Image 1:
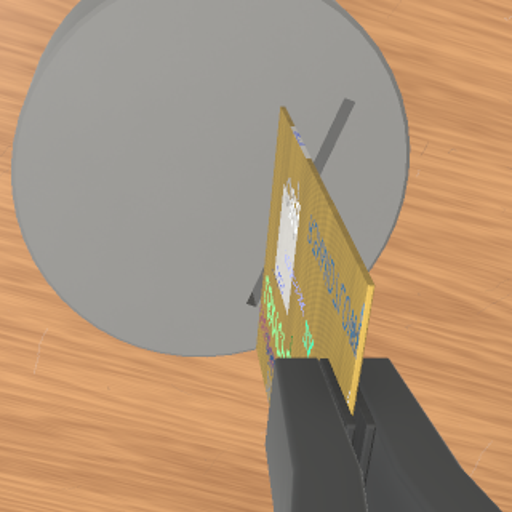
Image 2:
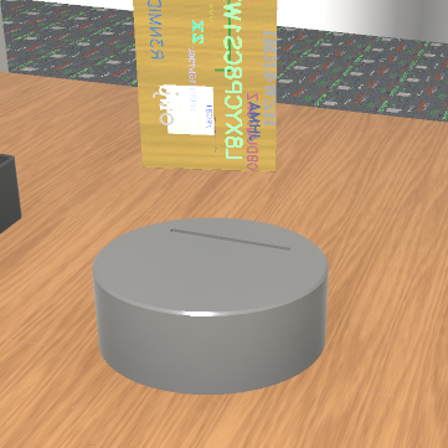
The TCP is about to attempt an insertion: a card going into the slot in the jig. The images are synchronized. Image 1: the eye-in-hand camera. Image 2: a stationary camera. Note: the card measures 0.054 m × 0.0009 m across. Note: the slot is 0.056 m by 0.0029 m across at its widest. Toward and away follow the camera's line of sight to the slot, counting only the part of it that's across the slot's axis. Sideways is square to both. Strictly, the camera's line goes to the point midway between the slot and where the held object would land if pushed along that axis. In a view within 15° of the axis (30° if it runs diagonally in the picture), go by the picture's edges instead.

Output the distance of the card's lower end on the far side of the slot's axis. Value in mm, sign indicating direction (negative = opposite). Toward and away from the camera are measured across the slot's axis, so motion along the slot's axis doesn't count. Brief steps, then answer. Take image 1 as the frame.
Image 1: tip at [269, 235], slot at [297, 208]
Image 2: tip at [209, 169], slot at [229, 239]
Let g be the gap along the axis, d the offset away from image 1's camera, and s the offset to the right in image 1
s ≈ -7.9 mm
In image 1 it looks 2.6 mm out along the axis: 0.37 g + 0.93 d + 0.04 s = 2.6
In image 2 it looks 28.7 mm out along the axis: 0.92 g + 0.14 d + 0.37 s = 28.7
Solving: g = 36.1 mm, d = -11.2 mm
So: -11.2
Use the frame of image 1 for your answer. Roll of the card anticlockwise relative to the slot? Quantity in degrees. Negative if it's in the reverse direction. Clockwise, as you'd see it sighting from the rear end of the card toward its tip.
+19
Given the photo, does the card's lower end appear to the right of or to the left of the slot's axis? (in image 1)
Left
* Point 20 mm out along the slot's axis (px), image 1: [310, 239]
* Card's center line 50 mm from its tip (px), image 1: [303, 344]
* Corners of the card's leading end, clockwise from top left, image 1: [279, 112], [284, 112], [260, 342], [256, 342]
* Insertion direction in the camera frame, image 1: [0.03, -0.54, 0.84]
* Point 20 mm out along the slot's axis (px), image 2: [229, 196]
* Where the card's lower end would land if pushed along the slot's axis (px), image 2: [211, 250]
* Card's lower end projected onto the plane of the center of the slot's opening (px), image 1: [251, 180]
